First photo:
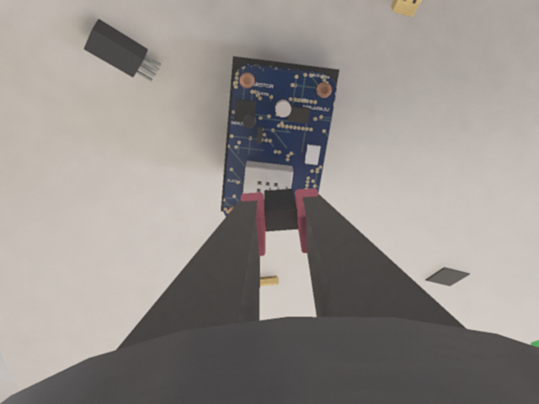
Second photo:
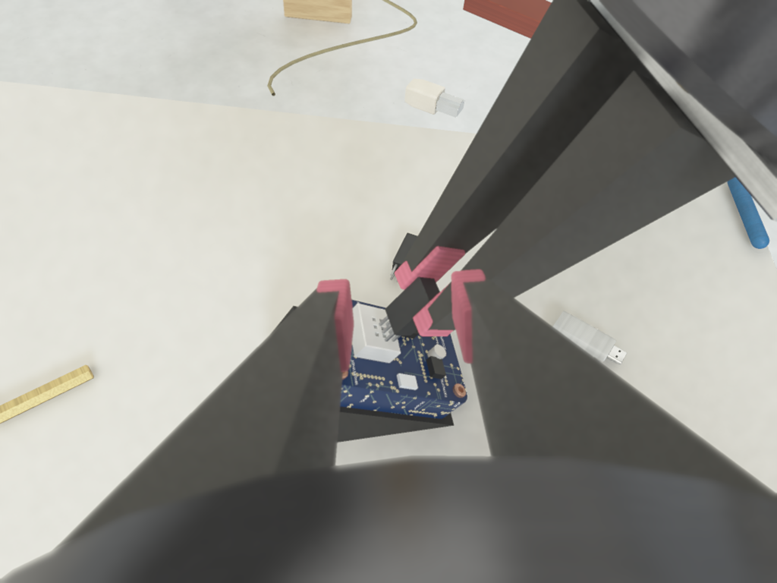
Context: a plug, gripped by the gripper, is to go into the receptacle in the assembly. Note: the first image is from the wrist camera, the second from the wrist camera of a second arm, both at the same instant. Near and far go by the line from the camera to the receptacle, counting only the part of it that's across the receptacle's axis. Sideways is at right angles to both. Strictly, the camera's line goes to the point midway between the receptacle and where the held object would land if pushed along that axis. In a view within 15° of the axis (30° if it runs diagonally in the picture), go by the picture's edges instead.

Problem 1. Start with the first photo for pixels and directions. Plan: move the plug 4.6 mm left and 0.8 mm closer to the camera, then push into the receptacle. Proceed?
No. Turn the plug 11° clockwise, as seen from its tail end. Then make that move, and push it straight in.
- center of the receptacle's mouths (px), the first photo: (267, 187)
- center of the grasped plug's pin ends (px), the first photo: (278, 192)
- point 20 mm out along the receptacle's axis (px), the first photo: (267, 205)
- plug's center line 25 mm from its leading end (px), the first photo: (280, 216)
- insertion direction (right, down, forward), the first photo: [0.00, -0.38, 0.92]
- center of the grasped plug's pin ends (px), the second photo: (386, 332)
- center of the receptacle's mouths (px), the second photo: (379, 327)
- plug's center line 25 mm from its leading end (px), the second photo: (425, 296)
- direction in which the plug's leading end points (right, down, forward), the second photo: [-0.56, 0.56, 0.61]
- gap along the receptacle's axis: 3.6 mm
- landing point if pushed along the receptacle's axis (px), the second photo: (381, 337)
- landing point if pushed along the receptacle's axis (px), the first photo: (278, 189)

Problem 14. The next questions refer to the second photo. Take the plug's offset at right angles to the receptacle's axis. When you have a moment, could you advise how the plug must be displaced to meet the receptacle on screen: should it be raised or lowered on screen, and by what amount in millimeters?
Raised, 3.3 mm
